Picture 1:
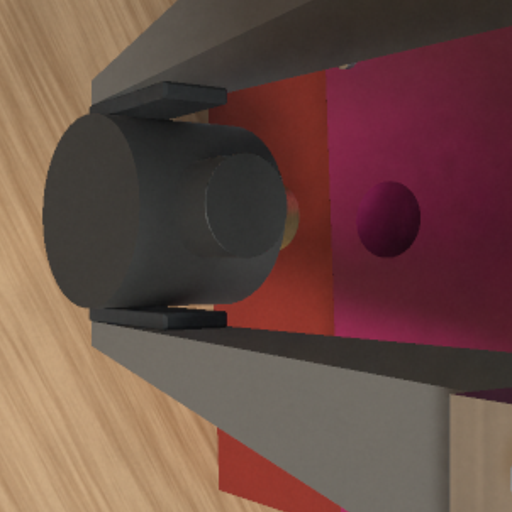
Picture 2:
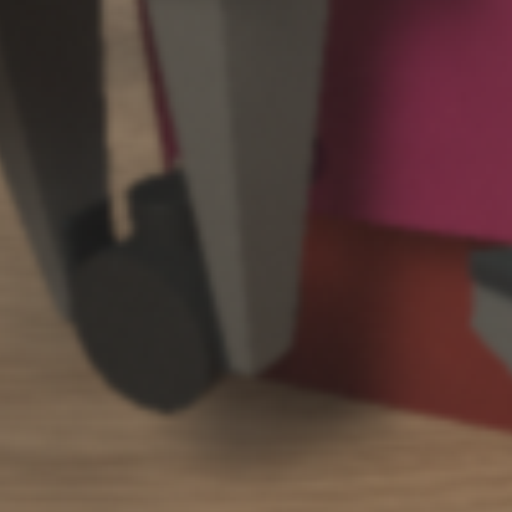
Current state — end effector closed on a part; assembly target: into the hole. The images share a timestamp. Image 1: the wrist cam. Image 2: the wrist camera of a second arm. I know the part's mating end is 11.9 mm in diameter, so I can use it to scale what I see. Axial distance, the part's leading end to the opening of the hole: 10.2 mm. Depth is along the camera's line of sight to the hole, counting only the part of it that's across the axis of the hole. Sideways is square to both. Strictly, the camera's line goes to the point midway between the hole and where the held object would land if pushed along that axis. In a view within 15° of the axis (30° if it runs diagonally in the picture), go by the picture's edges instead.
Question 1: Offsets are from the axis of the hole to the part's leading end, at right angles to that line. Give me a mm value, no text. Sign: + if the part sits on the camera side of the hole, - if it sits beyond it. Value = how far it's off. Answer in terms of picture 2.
-9.0
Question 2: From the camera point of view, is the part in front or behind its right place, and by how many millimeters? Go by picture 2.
Behind, 9.0 mm
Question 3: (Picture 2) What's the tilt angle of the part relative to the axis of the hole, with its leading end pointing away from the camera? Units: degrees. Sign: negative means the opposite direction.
0
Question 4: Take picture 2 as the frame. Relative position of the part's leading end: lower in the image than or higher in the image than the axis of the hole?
lower
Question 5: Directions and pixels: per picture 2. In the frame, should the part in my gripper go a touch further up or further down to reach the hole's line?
up
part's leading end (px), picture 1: (275, 217)
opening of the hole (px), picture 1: (387, 219)
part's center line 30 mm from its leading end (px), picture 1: (124, 212)
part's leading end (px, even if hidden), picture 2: (269, 245)
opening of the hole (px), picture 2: (298, 153)
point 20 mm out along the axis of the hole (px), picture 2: (230, 195)
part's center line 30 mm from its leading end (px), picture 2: (162, 317)
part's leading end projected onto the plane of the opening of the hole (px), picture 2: (301, 223)
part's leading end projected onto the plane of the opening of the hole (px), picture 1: (319, 218)
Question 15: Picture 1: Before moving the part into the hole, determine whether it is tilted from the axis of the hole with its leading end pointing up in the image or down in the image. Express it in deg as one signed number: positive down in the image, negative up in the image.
0
